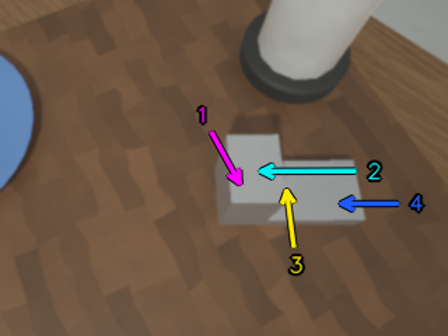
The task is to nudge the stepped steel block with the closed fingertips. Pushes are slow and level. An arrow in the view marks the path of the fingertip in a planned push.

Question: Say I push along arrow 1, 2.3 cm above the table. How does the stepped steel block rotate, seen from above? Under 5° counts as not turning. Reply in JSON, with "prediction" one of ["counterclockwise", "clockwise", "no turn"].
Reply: {"prediction": "counterclockwise"}
